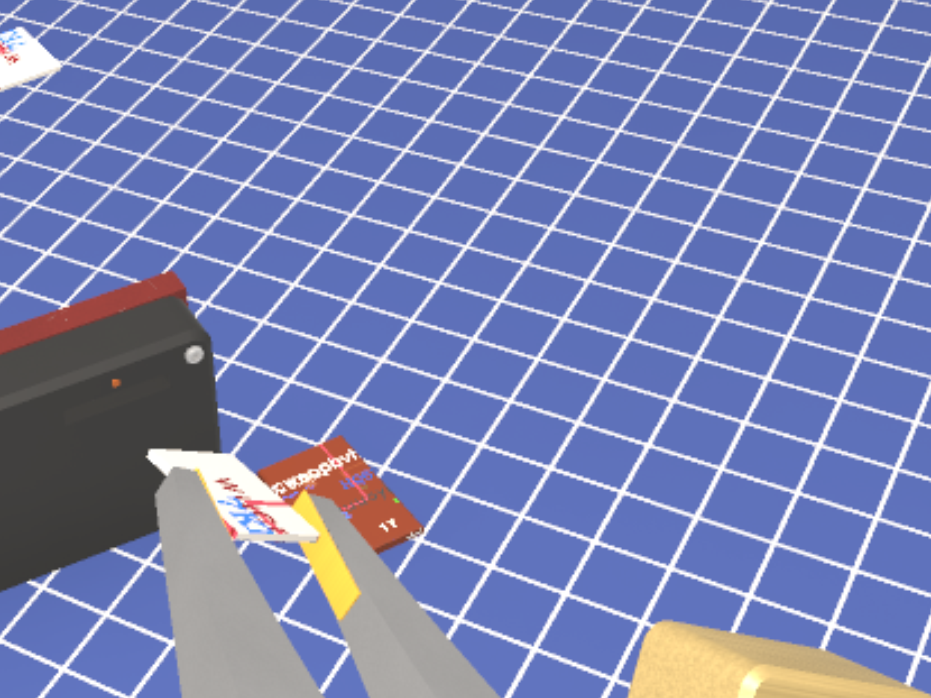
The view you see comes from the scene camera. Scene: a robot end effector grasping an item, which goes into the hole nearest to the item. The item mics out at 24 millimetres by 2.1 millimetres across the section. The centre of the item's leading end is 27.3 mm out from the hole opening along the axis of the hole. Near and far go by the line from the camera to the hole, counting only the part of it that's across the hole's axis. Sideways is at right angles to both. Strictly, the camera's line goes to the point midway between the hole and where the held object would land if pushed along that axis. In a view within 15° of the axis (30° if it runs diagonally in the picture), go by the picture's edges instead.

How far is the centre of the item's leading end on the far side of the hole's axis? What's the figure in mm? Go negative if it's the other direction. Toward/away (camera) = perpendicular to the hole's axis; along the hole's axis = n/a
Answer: -0.9
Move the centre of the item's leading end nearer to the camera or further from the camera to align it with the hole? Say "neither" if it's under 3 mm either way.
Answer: neither
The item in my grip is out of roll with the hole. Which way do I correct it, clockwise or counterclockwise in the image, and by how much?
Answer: Counterclockwise, by 34°.
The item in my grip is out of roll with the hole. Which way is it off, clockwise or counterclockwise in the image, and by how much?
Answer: Clockwise, by 34°.
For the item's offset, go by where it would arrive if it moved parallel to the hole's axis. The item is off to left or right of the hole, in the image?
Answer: Right
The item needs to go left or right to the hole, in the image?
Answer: Left
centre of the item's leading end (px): (189, 455)
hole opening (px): (117, 398)
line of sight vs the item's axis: 50°
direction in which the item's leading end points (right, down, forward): [-0.53, -0.42, 0.74]
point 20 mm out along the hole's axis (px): (153, 452)
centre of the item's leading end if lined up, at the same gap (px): (167, 473)
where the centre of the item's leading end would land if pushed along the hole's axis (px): (138, 381)
